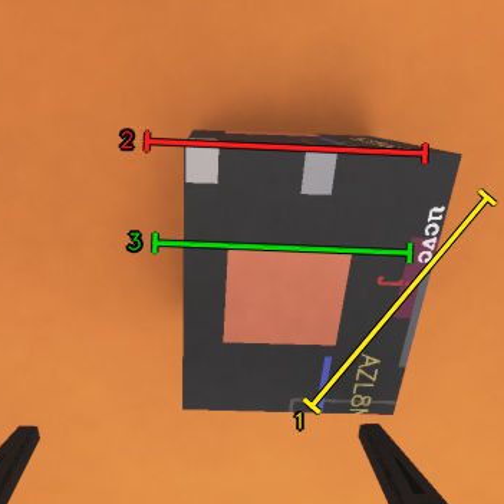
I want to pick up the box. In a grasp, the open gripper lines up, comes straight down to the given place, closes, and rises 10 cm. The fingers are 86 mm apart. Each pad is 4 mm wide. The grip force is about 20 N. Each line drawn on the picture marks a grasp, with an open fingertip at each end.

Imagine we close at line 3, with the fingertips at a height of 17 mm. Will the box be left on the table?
No.
